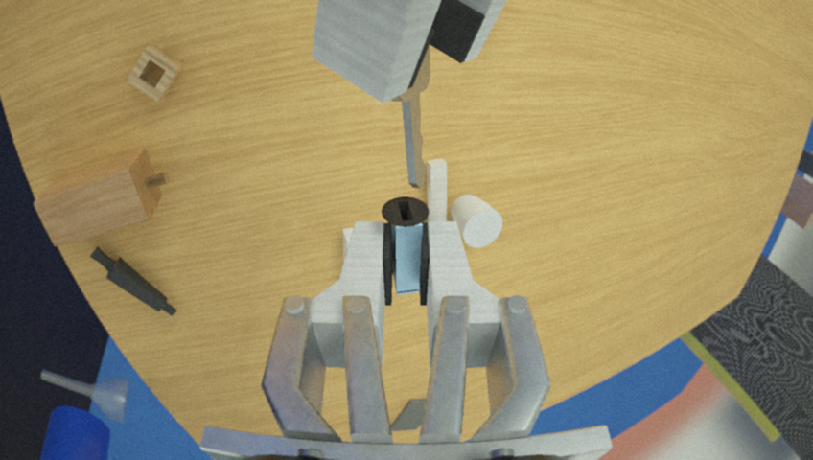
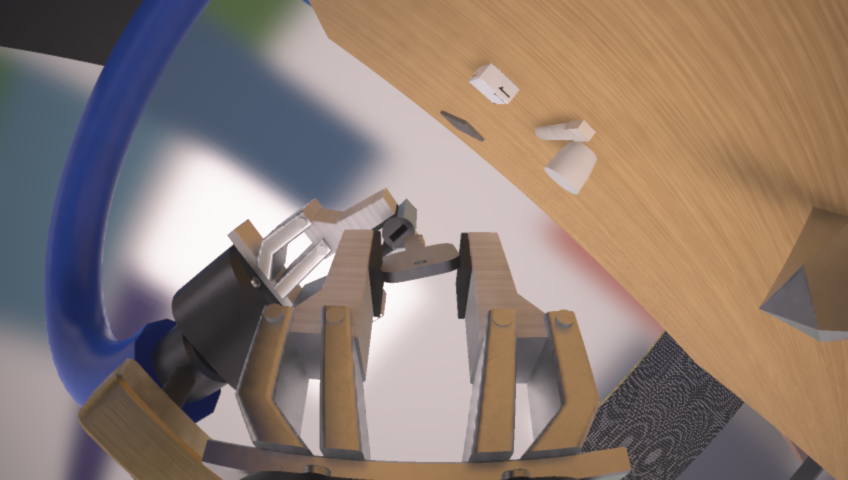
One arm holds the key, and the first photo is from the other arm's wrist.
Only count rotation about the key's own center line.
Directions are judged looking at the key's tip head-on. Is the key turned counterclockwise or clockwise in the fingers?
clockwise

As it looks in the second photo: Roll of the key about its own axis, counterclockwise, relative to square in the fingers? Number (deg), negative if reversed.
12

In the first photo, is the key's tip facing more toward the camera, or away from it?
away
